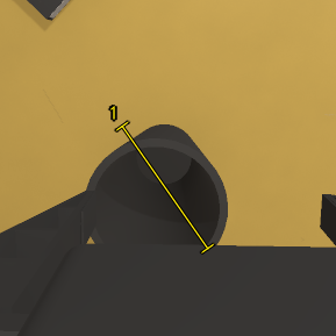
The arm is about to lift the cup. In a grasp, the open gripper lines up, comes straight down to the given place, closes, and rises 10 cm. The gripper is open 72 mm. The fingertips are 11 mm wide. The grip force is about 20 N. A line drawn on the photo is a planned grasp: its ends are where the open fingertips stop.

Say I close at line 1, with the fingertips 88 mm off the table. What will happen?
It's held firmly, and lifts cleanly.
